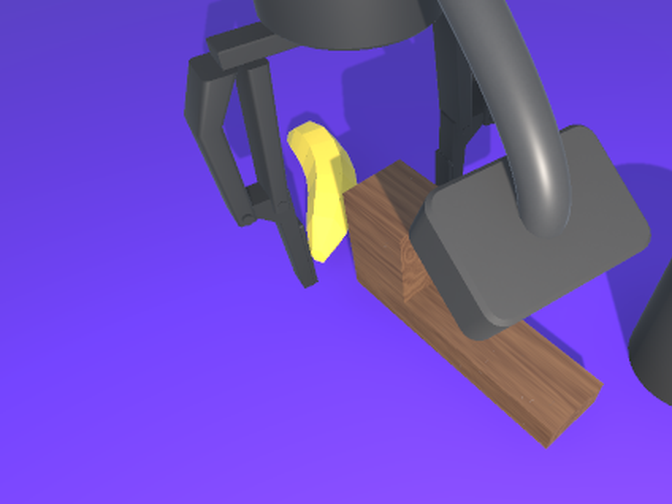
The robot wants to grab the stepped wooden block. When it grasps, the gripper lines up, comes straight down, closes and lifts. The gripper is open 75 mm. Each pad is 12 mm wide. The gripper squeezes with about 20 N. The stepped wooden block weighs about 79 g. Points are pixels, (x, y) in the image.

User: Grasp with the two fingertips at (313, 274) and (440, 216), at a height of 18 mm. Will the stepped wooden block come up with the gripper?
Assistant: Yes.
